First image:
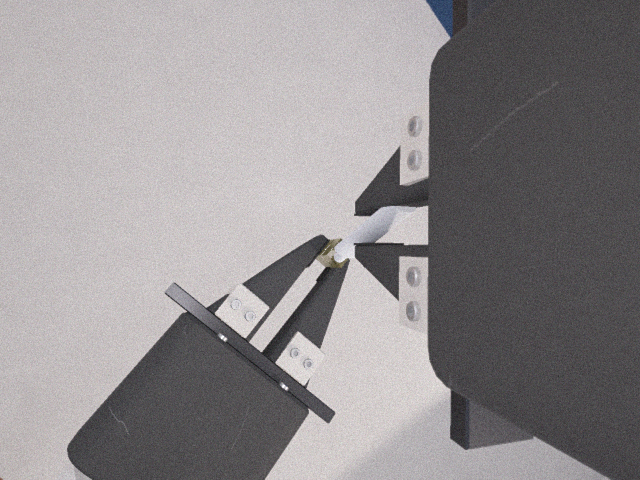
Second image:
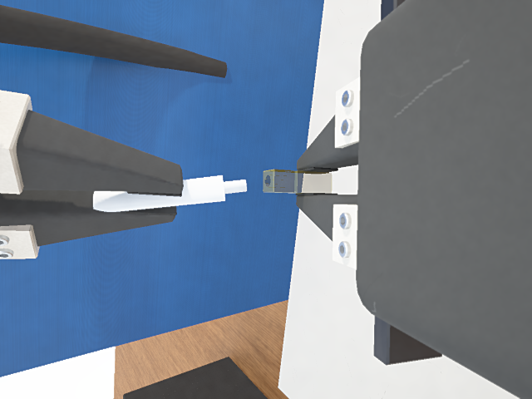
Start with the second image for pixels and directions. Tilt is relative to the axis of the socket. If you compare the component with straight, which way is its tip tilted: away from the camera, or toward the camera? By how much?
Toward the camera, 16 degrees
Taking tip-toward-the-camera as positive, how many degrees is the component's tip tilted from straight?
16 degrees
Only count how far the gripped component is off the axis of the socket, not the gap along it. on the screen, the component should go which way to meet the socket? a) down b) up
b
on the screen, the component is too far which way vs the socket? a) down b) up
a
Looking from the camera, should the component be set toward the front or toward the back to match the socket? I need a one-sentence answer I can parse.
It should be set toward the back.
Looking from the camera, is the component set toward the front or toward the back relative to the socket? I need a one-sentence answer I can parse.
It is set toward the front.
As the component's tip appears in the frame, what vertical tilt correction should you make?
Tip tilted down
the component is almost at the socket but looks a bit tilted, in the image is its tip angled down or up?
its tip is angled up.
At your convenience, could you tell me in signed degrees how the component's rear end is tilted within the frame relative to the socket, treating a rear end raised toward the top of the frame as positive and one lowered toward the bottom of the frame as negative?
-9°
